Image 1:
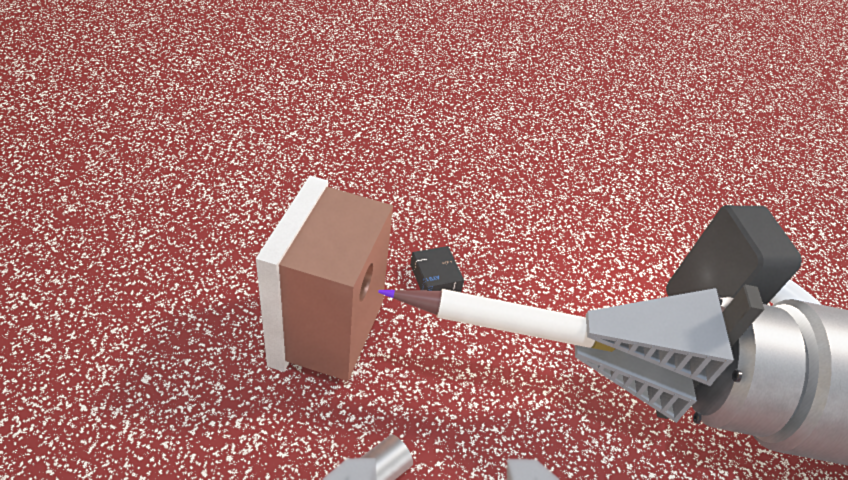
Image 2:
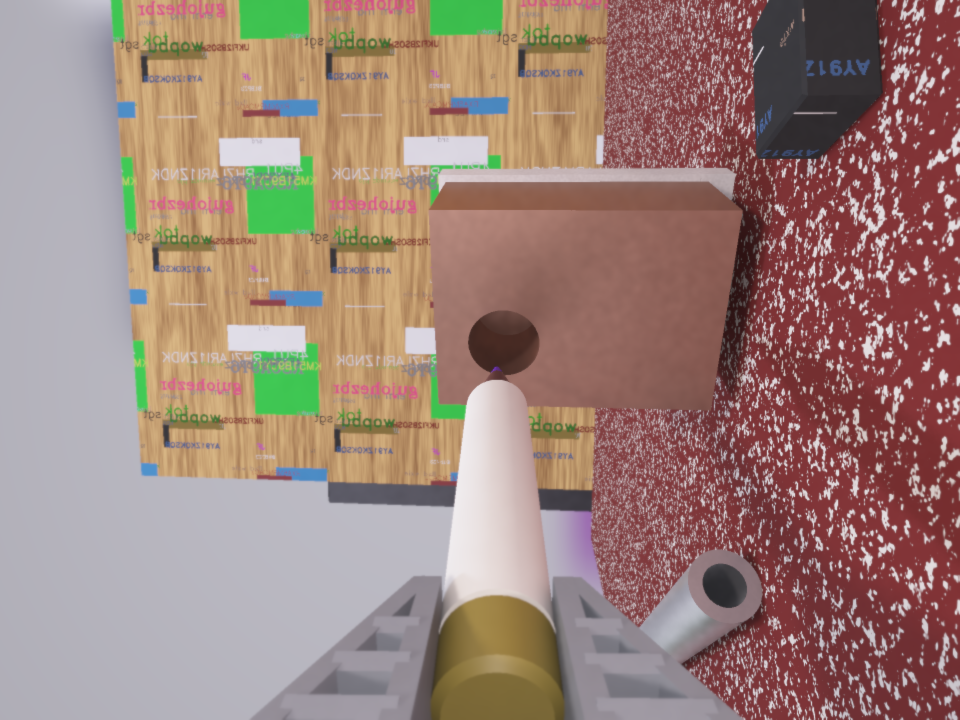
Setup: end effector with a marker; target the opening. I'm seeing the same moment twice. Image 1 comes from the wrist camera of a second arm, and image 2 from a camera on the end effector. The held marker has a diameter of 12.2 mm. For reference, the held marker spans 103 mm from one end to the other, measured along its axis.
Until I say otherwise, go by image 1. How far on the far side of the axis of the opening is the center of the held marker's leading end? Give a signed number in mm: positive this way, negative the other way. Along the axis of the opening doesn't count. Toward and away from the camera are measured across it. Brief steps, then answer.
Image 1: leading end at (378, 291), opening at (366, 282)
Image 2: leading end at (496, 369), opening at (503, 343)
Let g be the gap along the axis, d the offset away from image 1's camera, and s the offset downward in image 1
s ≈ 2.0 mm
In image 1 it looks 6.0 mm out along the axis: 0.98 g + 0.18 d = 6.0
In image 2 it looks -1.0 mm across the axis (right is positive): 0.72 d + 0.69 s = -1.0
Solving: g = 6.7 mm, d = -3.3 mm
Answer: -3.3
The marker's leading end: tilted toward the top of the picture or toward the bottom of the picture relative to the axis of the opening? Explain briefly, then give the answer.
Leading end at (378, 291)
50 mm back along its center line: (494, 314)
If it were straight, that would be at (492, 325)
The difference has a component of 11.4 px toward the top of the picture
At about 2.39 px/mm, that's 11.4 / 2.39 = 4.8 mm
Its back end leans asin(4.8 / 50) = 6° that way, so its leading end points toward the bottom of the picture
Answer: down
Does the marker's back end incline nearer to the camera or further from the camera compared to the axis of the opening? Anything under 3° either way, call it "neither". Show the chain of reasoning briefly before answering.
If it were straight, the marker would be seen about 81° from end-on
It's seen about 89° from end-on
Its back end leans 89 - 81 = 8° further from the camera, so its leading end points nearer to the camera
Answer: further
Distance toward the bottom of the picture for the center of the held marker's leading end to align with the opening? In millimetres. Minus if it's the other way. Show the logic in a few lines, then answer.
Leading end at (378, 291), opening at (366, 282)
Gap along the axis ≈ 6.7 mm
Pushed straight in, it lands at (363, 286)
Its miss has a component of 4.7 px toward the bottom of the picture
Scale that way ≈ 2.35 px/mm
Offset = 4.7 / 2.35 = 2.0 mm
Answer: -2.0
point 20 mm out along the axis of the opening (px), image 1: (410, 295)
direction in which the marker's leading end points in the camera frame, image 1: [-0.98, -0.20, -0.04]
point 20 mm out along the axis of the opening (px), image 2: (499, 381)
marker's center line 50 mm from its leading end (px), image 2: (496, 459)
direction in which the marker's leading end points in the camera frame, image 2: [0.02, -0.29, 0.96]
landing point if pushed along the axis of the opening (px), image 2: (498, 356)
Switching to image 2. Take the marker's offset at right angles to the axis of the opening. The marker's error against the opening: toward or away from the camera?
Away
